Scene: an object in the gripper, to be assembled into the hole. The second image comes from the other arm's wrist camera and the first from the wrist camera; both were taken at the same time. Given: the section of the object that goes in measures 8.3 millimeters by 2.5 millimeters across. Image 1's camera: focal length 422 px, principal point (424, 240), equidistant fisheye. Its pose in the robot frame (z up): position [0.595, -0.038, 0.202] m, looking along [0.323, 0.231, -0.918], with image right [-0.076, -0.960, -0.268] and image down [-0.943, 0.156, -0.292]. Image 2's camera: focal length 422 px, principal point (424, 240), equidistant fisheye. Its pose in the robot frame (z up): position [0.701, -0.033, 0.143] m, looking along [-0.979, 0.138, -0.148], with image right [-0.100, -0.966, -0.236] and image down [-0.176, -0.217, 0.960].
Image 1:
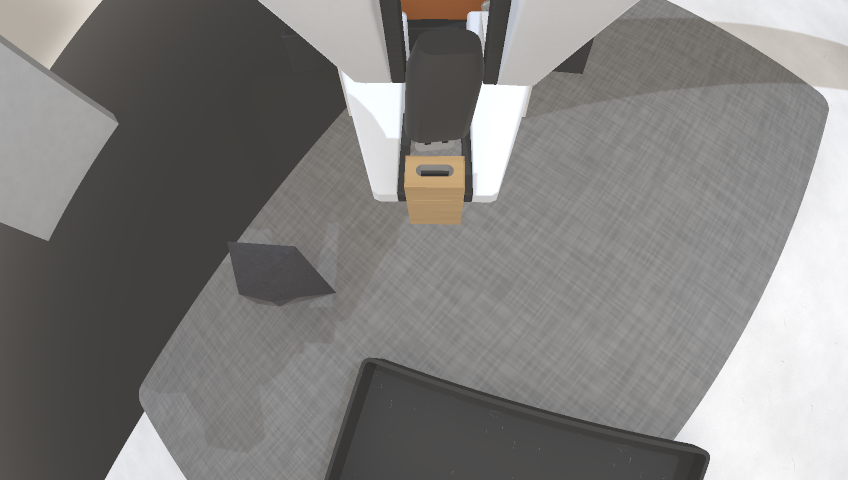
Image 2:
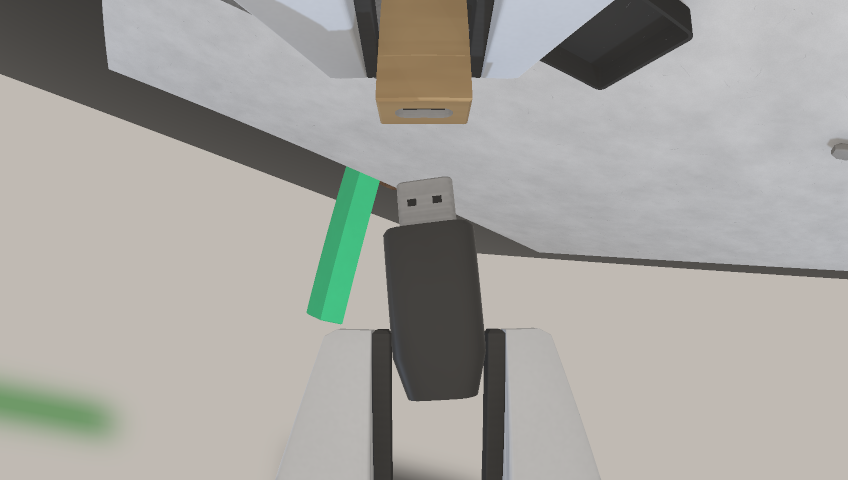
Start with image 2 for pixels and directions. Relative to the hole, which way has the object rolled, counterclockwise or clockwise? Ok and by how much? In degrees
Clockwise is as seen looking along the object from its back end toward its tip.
10 degrees counterclockwise

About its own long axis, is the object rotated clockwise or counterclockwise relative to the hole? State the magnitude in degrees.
10 degrees counterclockwise

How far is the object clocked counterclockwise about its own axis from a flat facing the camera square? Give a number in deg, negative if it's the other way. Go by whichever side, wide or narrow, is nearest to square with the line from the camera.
+9

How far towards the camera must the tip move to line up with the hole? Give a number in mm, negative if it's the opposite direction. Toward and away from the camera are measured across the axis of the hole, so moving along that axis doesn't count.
0.0

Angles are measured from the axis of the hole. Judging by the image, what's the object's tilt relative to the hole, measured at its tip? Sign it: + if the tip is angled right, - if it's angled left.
-5°

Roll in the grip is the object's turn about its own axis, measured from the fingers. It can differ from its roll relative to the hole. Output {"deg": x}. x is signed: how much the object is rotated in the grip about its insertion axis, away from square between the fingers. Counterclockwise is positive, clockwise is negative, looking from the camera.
{"deg": 11}

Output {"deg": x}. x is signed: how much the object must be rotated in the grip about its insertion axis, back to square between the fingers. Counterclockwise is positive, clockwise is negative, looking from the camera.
{"deg": -11}
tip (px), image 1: (434, 145)
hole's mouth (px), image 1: (434, 170)
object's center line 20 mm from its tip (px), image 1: (443, 86)
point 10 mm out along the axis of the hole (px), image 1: (434, 148)
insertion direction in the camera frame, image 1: [0.03, 0.32, 0.95]
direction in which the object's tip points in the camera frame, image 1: [-0.05, 0.32, 0.95]
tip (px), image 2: (424, 181)
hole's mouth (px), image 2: (423, 113)
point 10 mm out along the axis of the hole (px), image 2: (423, 173)
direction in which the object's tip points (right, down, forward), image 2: [-0.09, -0.98, 0.18]
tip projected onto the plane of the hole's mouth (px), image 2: (424, 113)
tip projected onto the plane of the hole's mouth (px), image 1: (434, 170)

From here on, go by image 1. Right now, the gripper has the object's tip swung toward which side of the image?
Left

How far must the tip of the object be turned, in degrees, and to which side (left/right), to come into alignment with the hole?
5 degrees, right
